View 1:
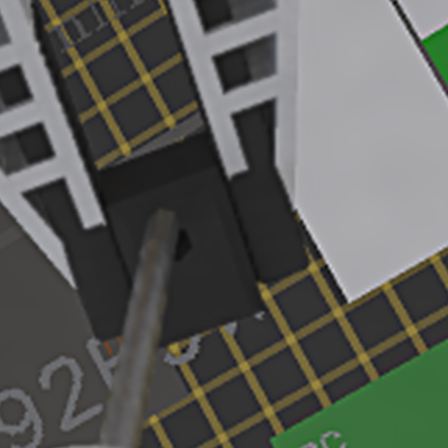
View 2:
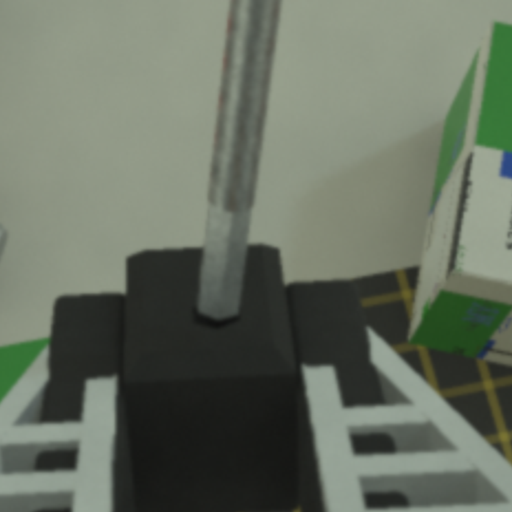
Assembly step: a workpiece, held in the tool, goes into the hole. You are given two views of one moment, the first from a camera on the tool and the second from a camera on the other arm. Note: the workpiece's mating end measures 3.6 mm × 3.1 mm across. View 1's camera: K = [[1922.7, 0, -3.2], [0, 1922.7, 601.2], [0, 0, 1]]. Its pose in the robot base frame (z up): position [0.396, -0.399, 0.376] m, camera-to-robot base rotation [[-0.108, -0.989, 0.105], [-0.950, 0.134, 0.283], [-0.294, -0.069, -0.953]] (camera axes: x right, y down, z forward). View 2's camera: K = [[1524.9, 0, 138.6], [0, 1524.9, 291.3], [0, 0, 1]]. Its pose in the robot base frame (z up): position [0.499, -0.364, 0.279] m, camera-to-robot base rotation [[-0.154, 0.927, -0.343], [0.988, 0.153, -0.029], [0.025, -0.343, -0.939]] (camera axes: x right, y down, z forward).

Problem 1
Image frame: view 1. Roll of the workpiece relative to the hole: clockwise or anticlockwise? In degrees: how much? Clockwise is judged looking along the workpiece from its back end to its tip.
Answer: 0°

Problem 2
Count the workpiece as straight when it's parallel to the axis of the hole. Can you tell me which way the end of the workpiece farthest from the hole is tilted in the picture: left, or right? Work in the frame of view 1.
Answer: Left

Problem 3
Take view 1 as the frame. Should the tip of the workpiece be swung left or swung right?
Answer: It should be swung left.

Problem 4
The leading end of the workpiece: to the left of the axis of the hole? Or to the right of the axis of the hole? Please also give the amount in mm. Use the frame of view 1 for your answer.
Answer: 0.5 mm left

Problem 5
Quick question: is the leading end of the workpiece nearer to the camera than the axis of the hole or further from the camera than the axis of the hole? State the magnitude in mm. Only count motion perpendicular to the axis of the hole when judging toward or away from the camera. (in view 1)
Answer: 3.9 mm nearer
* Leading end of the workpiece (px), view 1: [163, 222]
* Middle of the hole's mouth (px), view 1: [173, 244]
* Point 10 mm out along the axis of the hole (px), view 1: [180, 273]
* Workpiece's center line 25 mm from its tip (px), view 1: [147, 307]
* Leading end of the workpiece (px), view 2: [217, 308]
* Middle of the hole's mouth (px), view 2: [215, 313]
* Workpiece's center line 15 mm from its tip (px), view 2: [238, 140]
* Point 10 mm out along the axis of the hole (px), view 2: [210, 208]
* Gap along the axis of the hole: 3.2 mm
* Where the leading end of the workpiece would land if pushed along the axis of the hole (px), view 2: [219, 341]
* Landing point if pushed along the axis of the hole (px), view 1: [161, 214]

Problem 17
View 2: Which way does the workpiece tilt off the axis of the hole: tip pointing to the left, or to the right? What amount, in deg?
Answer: 8° left
